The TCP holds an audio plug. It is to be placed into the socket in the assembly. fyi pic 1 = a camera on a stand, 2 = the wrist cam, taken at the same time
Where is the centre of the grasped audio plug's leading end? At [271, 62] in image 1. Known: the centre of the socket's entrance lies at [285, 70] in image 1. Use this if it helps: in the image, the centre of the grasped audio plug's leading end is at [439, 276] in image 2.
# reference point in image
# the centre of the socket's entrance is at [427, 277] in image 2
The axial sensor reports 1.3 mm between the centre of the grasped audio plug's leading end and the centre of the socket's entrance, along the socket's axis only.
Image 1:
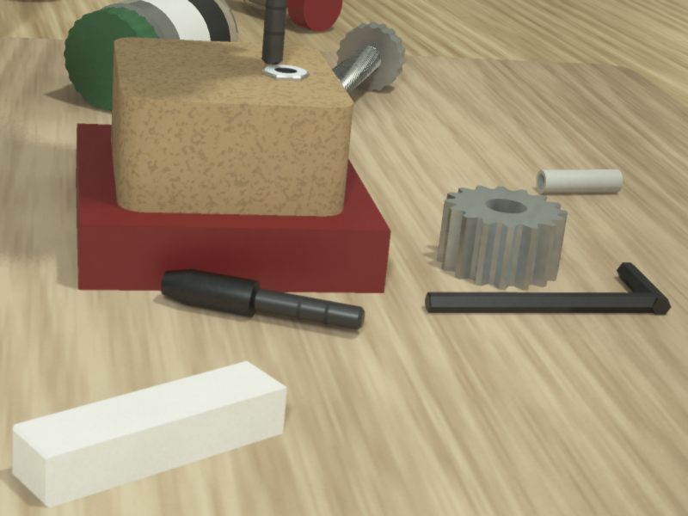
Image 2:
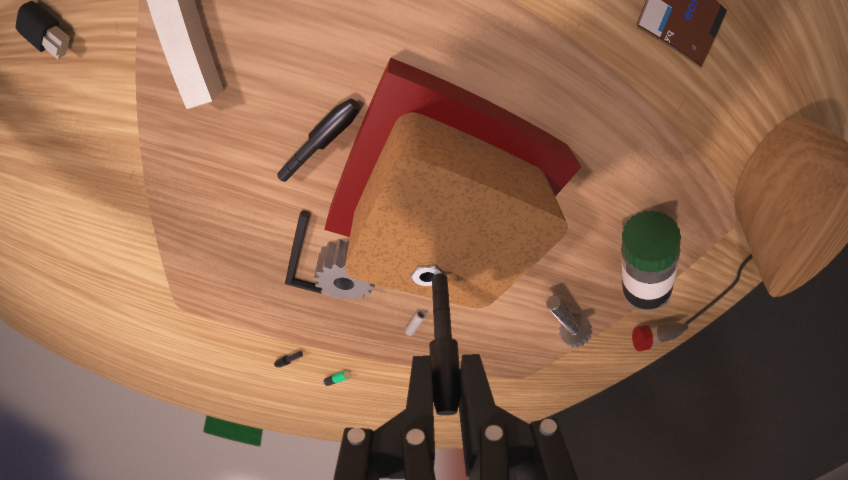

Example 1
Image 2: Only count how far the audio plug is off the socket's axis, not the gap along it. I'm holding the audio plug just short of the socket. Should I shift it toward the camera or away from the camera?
I should shift it away from the camera.
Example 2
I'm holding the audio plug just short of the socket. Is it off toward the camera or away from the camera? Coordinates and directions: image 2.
It's off toward the camera.
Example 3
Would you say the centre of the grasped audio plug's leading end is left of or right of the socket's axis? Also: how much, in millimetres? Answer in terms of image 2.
Right, 4.8 mm
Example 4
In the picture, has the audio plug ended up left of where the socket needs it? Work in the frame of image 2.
No
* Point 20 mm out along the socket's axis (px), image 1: [291, 3]
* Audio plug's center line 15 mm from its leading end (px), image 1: [275, 13]
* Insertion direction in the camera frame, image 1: [-0.09, 0.92, 0.37]
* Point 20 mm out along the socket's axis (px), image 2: [429, 319]
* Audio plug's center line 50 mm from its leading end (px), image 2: [446, 397]
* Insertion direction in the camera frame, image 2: [-0.01, -0.74, 0.68]
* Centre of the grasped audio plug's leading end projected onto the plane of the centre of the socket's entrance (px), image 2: [439, 274]
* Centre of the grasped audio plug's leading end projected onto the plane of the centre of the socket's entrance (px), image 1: [271, 67]
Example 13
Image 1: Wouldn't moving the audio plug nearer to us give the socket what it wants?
Yes
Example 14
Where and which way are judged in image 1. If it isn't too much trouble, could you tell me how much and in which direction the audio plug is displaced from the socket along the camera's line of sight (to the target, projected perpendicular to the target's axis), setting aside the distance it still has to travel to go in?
2.8 mm away from the camera
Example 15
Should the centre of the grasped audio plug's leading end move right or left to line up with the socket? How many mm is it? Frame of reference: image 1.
Right, 4.3 mm
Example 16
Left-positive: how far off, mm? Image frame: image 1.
4.3 mm
